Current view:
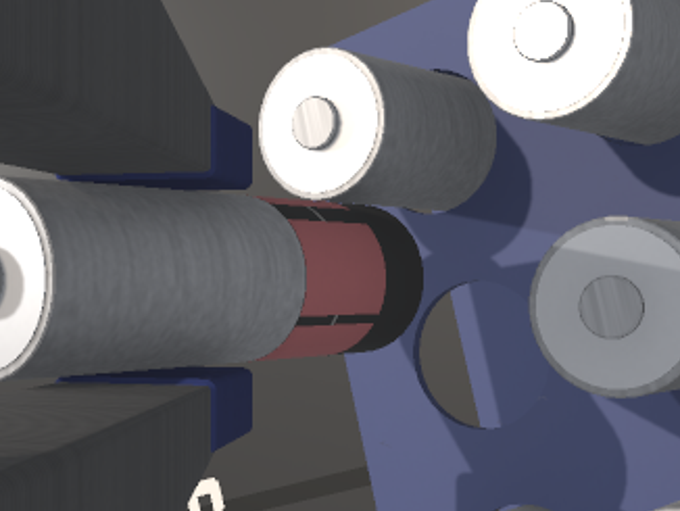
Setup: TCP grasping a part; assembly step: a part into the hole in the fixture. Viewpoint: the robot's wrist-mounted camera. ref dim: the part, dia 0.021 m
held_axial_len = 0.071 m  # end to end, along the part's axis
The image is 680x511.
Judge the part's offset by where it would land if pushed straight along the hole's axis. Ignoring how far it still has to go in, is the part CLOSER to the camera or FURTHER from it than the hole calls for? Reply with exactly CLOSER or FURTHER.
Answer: FURTHER
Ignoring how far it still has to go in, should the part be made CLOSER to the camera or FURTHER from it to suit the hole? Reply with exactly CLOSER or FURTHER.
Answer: CLOSER
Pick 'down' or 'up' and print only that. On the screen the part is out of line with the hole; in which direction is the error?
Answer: up
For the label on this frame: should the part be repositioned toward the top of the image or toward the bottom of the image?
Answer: Bottom
